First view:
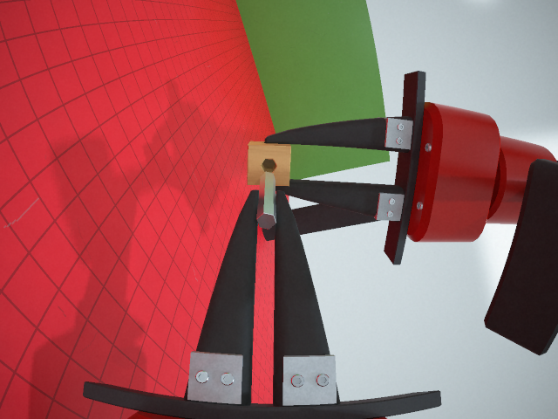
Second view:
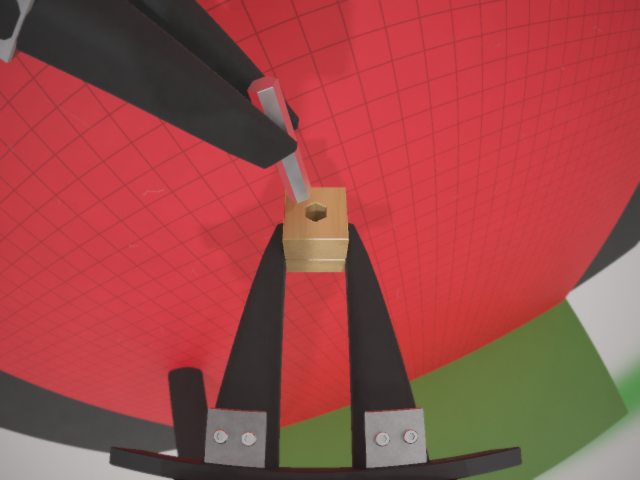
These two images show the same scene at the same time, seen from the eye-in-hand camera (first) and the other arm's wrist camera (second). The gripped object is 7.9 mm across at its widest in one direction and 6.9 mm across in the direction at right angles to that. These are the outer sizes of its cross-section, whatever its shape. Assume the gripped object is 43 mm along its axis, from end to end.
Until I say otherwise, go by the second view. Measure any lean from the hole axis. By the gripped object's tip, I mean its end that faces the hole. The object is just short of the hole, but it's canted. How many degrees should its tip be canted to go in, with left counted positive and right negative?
+11°
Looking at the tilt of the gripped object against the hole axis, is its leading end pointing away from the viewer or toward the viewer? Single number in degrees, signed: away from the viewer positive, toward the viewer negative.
-1
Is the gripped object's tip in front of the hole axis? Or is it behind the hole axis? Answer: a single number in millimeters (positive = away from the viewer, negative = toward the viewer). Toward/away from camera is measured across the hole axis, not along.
0.5
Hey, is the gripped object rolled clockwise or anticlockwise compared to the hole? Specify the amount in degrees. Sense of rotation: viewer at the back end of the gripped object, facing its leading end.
12 deg clockwise
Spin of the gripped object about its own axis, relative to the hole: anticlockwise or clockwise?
Clockwise
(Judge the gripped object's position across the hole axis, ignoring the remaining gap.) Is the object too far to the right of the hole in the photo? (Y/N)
N
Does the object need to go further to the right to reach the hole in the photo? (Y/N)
Y
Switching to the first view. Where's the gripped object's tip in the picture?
(267, 178)
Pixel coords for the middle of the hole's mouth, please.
(268, 165)
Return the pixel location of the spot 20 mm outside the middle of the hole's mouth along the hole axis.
(268, 172)
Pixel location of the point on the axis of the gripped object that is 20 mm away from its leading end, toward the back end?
(267, 195)
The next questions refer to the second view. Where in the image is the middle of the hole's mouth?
(315, 211)
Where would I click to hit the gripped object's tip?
(300, 194)
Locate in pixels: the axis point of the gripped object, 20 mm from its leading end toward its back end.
(285, 149)
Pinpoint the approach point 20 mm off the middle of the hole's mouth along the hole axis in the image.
(315, 171)
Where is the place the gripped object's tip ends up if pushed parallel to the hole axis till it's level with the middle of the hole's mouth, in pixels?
(301, 210)
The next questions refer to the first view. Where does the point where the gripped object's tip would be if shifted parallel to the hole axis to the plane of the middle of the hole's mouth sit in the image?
(267, 174)
